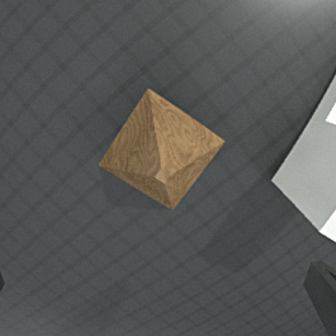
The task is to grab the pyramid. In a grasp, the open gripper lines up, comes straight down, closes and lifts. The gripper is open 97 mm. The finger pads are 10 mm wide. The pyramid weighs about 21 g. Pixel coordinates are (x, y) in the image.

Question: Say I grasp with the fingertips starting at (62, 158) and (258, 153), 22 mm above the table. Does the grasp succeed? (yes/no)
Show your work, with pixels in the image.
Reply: Way in: clear.
The fingers overlap it by 13 mm from their tips.
They meet a corner or a slope.
That's too steep for friction to hold.
Answer: no
